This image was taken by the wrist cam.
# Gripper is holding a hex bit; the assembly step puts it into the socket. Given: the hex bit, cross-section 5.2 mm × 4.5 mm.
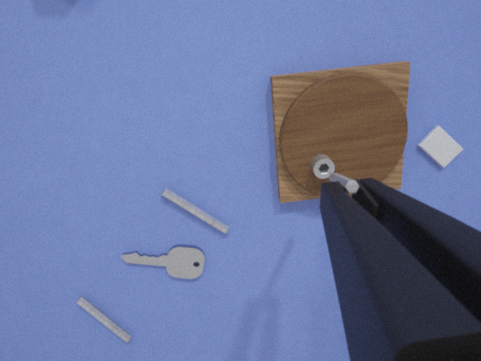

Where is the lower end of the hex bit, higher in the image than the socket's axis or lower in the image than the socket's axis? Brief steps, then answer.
Tip at (333, 177), socket at (324, 168)
Gap along the axis ≈ 17.0 mm
Pushed straight in, it lands at (324, 165)
Its miss has a component of 3.8 px toward the top of the picture
Scale that way ≈ 1.78 px/mm
Offset = 3.8 / 1.78 = 2.1 mm
=> Higher
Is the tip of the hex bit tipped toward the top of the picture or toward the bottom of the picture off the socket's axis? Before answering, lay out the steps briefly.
Tip at (333, 177)
30 mm back along its center line: (344, 183)
If it were straight, that would be at (355, 206)
The difference has a component of 21.3 px toward the top of the picture
At about 2.26 px/mm, that's 21.3 / 2.26 = 9.4 mm
Its rear end leans asin(9.4 / 30) = 18° that way, so its tip points toward the bottom of the picture
=> Down
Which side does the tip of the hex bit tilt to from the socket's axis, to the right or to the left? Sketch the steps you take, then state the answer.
Tip at (333, 177)
30 mm back along its center line: (344, 183)
If it were straight, that would be at (355, 206)
The difference has a component of 12.1 px to the left
At about 2.42 px/mm, that's 12.1 / 2.42 = 5.0 mm
Its rear end leans asin(5.0 / 30) = 10° that way, so its tip points to the right
=> Right
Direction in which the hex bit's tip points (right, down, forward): [0.10, -0.07, 0.99]
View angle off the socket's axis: 27 degrees
